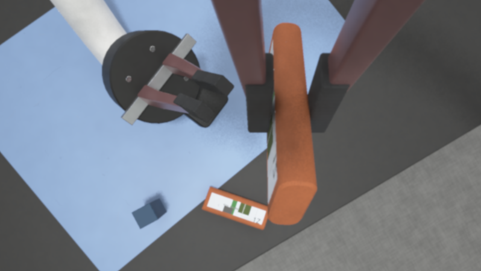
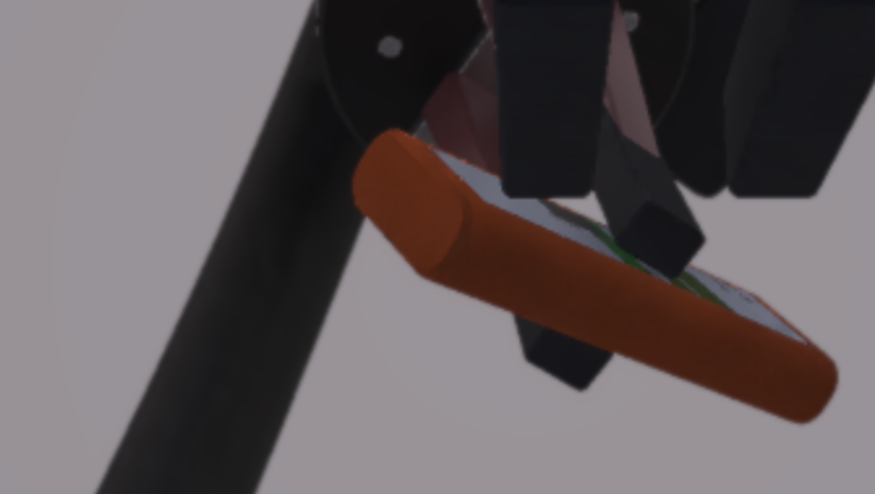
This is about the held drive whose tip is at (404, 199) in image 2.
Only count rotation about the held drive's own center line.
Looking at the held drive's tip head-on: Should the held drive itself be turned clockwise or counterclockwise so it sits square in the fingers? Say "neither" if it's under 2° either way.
Clockwise
